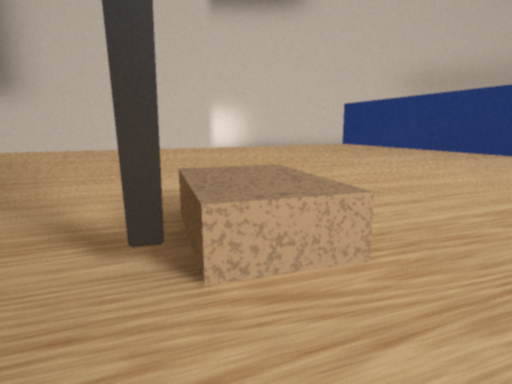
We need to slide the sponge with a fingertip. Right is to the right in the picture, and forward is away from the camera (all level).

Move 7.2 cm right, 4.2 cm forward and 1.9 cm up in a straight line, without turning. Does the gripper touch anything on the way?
Yes
